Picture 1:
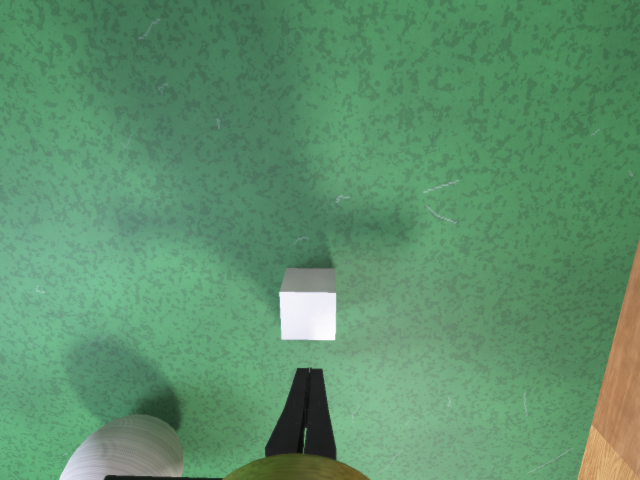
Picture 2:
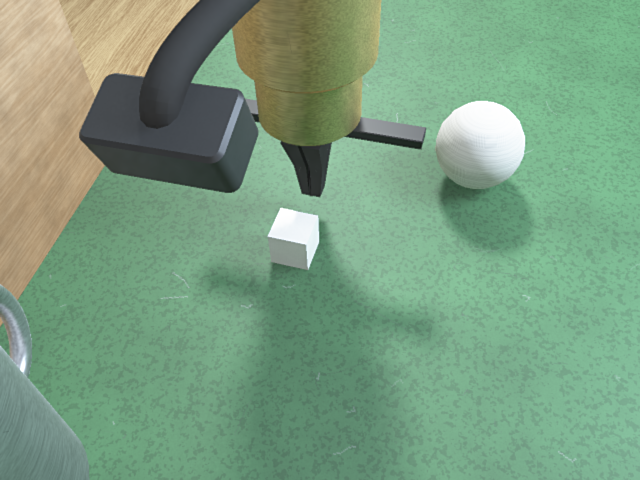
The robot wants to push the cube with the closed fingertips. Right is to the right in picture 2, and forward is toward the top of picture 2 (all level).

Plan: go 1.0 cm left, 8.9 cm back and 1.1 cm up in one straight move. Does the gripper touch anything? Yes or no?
Yes
